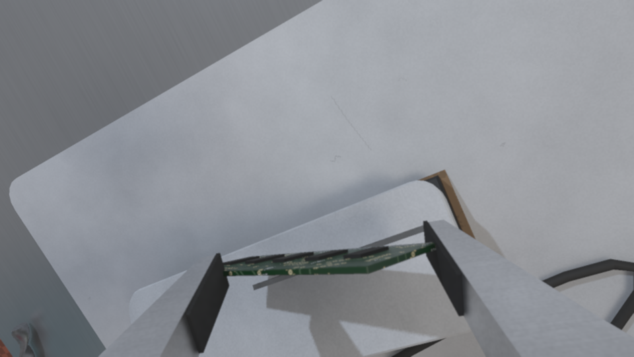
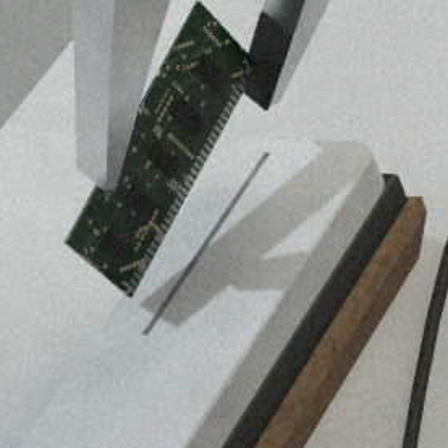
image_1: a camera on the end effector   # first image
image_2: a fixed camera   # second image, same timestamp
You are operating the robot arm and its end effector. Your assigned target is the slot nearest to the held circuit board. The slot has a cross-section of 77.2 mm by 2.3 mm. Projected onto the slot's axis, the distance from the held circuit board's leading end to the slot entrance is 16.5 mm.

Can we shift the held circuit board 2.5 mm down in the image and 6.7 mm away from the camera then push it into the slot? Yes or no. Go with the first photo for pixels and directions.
No. Swing the held circuit board's back end 3° up in the image and 21° toward the camera, pivoting on its leading end. Twist it 13° counterclockwise, as seen from its back end. Then make that move, and guide it straight in.
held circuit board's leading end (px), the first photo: (334, 252)
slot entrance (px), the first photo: (335, 259)
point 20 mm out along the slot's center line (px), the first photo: (313, 263)
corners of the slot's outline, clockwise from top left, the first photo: (254, 284), (428, 222), (431, 229), (255, 289)
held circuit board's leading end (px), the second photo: (193, 180)
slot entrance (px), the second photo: (207, 241)
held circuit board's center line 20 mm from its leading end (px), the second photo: (157, 145)
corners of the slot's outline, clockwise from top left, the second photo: (262, 154), (269, 154), (149, 332), (143, 331)
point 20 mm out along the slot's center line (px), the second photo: (182, 187)
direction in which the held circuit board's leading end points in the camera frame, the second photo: [0.51, 0.35, 0.79]
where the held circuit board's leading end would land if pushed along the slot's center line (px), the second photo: (214, 224)
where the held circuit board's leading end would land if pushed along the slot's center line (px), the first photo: (350, 249)
